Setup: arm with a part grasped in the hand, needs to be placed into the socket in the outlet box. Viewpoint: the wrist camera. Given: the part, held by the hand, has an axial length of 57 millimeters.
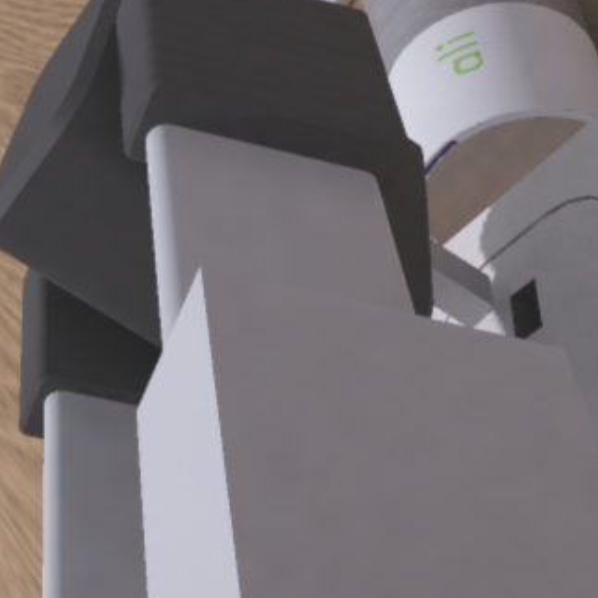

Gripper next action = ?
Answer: Swing the part's back end 11 degrees down in the image and 10 degrees closer to the camera, pivoting on its tip. Twist it 15 degrees clockwise, as seen from its back end. Move the part 1.6 mm down in the image and 3.7 mm closer to the camera. Then slide it straight in.
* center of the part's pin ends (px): (490, 360)
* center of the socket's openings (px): (538, 394)
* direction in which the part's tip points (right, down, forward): [0.84, 0.52, 0.13]
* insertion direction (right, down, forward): [0.89, 0.34, 0.30]
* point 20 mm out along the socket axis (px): (384, 337)
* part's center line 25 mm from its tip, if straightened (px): (296, 288)
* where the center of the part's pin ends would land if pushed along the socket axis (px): (523, 373)
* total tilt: 15 degrees
